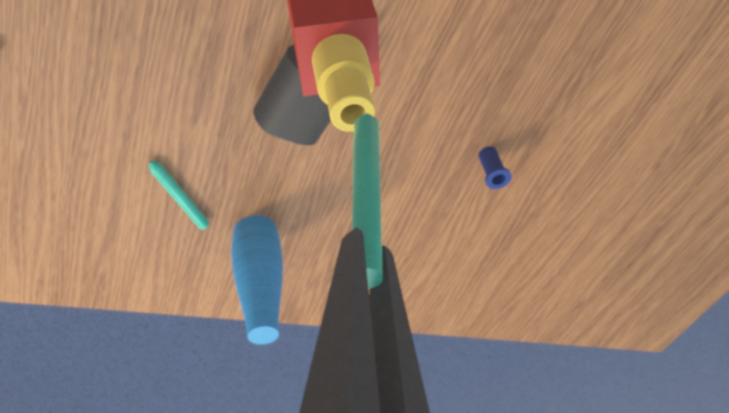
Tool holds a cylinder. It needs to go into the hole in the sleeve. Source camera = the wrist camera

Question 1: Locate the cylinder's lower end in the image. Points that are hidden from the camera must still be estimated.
[366, 115]
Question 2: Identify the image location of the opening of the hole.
[353, 114]
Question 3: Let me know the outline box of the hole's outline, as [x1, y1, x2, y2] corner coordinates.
[340, 104, 365, 124]
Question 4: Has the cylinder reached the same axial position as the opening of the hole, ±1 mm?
no
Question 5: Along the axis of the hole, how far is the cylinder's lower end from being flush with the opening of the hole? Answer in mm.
4.9 mm
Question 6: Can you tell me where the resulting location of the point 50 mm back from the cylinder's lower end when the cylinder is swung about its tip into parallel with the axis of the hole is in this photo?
[404, 257]
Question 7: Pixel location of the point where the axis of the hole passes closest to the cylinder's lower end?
[355, 125]
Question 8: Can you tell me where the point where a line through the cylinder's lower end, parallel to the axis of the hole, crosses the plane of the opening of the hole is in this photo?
[363, 104]
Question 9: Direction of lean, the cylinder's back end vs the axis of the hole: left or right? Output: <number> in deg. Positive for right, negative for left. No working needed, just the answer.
-9
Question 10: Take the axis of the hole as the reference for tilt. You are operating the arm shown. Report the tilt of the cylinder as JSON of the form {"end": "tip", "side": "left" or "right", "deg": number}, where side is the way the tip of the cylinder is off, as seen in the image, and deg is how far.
{"end": "tip", "side": "right", "deg": 9}
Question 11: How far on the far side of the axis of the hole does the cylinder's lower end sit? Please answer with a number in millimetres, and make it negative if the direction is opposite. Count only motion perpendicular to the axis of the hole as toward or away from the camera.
-2.4
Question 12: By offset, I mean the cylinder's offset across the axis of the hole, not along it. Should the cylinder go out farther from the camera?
Yes
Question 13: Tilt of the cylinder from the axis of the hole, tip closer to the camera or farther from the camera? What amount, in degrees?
farther, 2 degrees
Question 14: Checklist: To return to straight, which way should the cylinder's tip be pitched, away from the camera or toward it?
The tip should be pitched 2° toward the camera.
